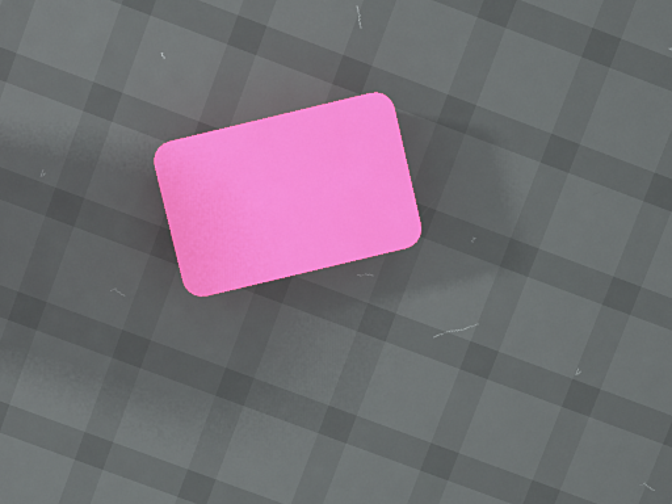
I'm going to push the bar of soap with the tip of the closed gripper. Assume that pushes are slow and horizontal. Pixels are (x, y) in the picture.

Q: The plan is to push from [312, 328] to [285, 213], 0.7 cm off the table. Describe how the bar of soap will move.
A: It slides along with almost no turn.
